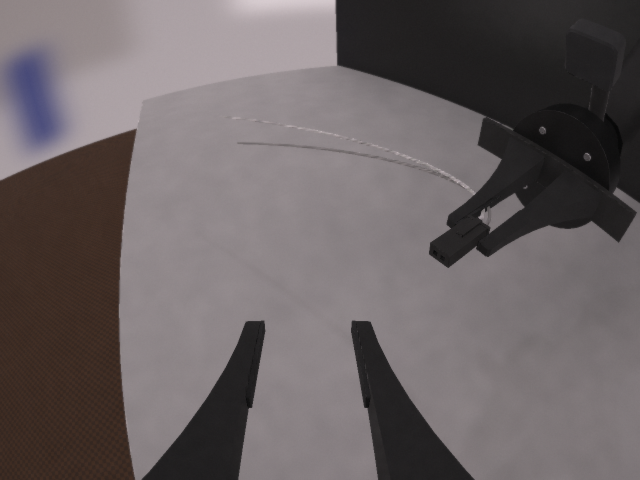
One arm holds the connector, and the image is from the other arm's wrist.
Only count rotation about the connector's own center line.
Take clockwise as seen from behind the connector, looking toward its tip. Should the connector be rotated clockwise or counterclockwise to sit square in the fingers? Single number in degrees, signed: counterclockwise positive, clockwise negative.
+6.2
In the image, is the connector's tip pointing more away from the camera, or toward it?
toward
